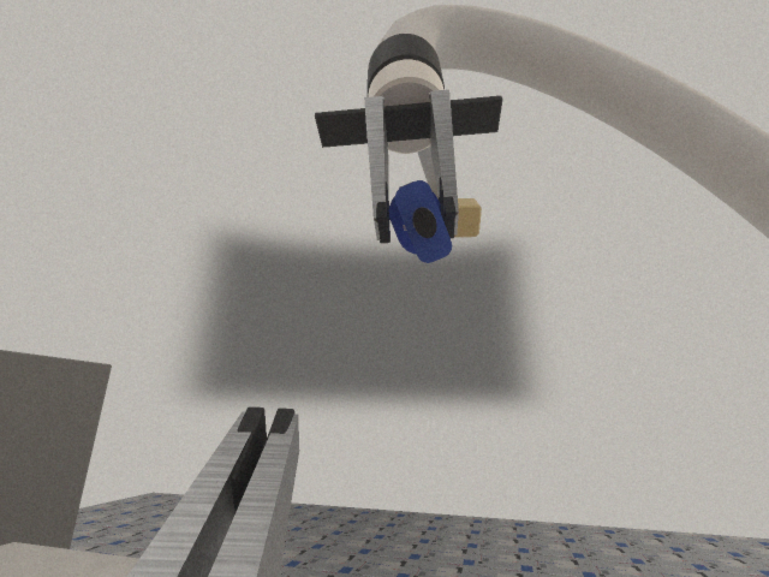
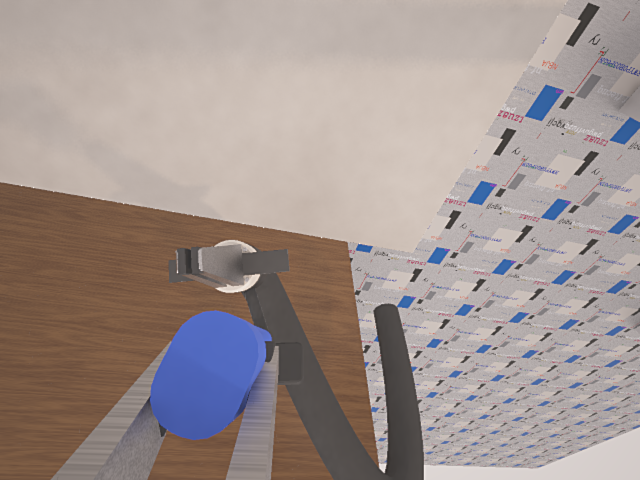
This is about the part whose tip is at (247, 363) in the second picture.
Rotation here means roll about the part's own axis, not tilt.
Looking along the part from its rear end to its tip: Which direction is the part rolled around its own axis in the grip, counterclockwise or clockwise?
Clockwise

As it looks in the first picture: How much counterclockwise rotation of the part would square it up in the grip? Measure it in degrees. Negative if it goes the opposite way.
-18

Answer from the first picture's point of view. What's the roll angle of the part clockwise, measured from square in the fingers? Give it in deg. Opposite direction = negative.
-18

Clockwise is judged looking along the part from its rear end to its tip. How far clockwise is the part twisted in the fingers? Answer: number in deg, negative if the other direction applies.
+18
